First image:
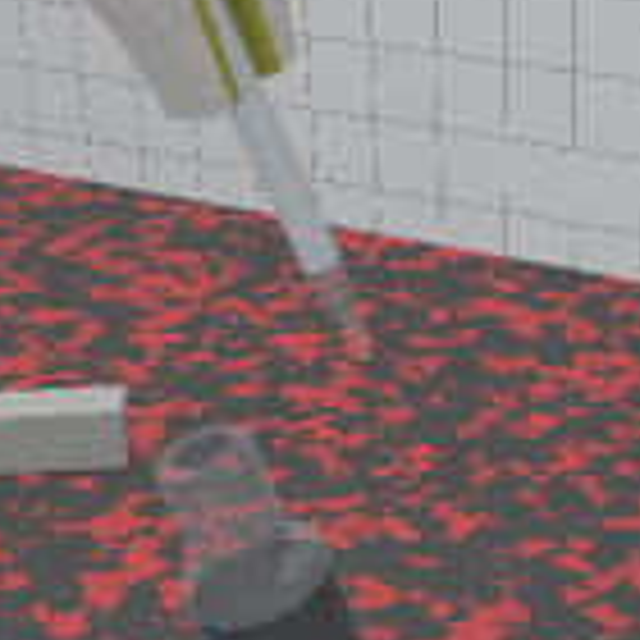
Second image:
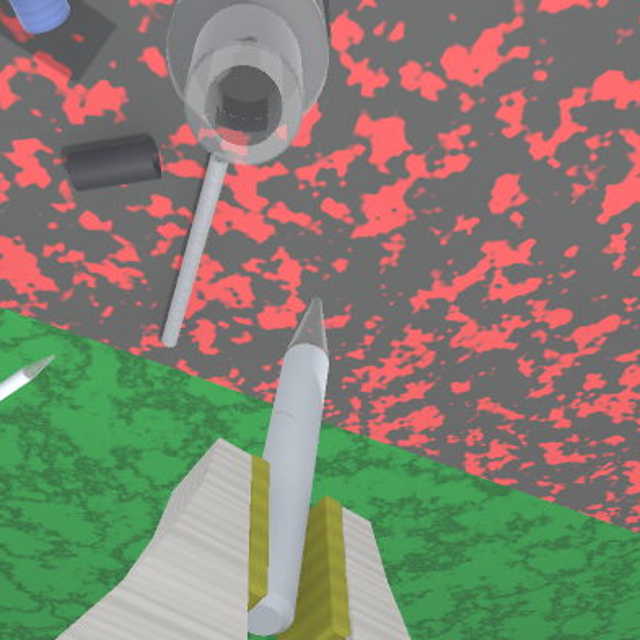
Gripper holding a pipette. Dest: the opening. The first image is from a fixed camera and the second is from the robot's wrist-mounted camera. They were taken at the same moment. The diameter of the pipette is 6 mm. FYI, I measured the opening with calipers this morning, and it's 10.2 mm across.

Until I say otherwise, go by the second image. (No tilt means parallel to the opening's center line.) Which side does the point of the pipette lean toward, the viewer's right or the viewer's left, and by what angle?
The viewer's right, 7°
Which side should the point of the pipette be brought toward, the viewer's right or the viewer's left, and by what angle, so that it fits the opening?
The viewer's left, 7°
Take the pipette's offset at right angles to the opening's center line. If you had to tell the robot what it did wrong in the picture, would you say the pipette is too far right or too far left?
I'd say it's too far right.
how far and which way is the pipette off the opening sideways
9.9 mm right
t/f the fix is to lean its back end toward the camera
false
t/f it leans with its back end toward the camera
true
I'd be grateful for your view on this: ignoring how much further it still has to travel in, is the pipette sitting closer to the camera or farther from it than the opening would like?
farther
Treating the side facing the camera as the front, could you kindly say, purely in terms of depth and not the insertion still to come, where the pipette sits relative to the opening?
Behind it
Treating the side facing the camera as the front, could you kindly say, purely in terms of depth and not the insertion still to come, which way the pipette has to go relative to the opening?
Toward the front
